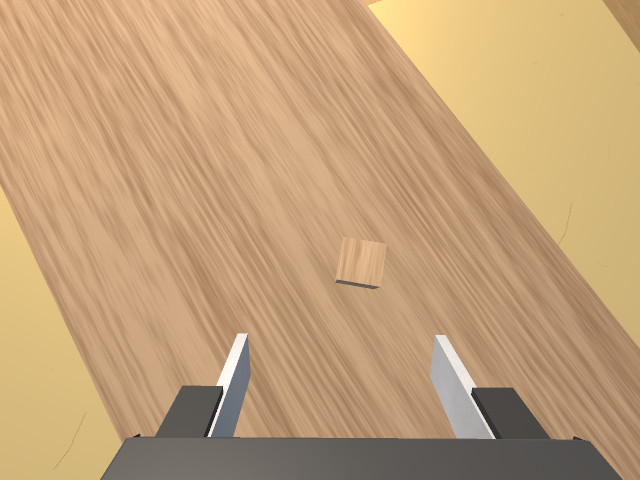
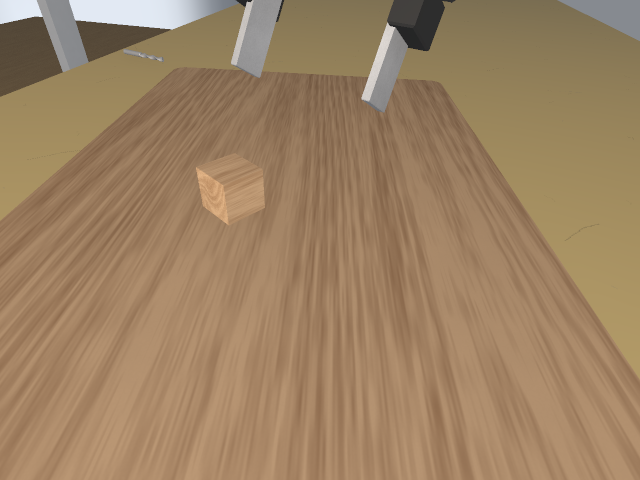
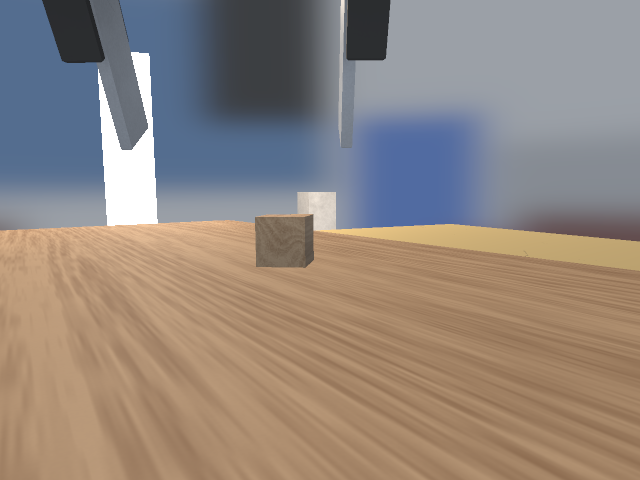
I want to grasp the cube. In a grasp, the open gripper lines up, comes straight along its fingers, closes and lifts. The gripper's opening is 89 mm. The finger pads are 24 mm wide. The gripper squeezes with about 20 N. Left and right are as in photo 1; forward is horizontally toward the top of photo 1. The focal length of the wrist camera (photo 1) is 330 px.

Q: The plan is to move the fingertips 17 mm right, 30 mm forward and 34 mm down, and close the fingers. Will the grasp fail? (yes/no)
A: yes

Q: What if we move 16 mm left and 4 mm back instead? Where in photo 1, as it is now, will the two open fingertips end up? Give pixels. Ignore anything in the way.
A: [216, 363] and [399, 364]

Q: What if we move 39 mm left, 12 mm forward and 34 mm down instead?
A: [197, 325] and [346, 326]

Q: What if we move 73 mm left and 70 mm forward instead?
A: [116, 215] and [284, 216]

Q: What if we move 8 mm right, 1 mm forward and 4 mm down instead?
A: [266, 351] and [445, 352]

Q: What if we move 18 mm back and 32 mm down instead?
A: [259, 379] and [415, 380]

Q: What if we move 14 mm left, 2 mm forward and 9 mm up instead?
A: [215, 352] and [407, 353]

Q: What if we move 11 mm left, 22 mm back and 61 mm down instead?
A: [250, 376] and [386, 377]

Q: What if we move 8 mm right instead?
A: [266, 354] and [449, 355]
